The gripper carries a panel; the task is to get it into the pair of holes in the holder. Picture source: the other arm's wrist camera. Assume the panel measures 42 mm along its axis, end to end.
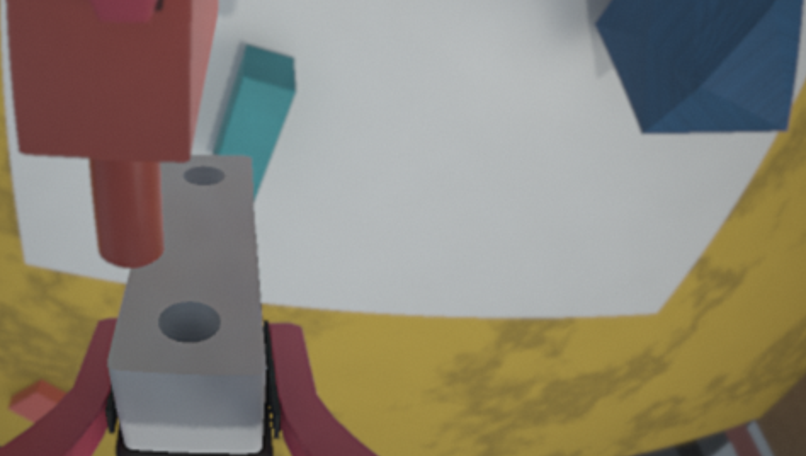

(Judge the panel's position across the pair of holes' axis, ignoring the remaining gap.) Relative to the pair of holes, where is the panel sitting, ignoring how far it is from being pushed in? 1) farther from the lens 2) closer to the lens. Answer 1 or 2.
2
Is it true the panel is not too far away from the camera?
Yes
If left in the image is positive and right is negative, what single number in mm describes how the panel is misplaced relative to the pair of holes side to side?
+5.1 mm
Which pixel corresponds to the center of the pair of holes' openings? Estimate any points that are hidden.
(197, 234)
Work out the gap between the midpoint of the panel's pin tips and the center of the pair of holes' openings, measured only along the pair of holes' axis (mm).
12.2 mm
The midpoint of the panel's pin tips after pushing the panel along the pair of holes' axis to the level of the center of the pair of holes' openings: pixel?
(159, 251)
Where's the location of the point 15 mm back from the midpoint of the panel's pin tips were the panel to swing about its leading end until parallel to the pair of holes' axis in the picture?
(153, 45)
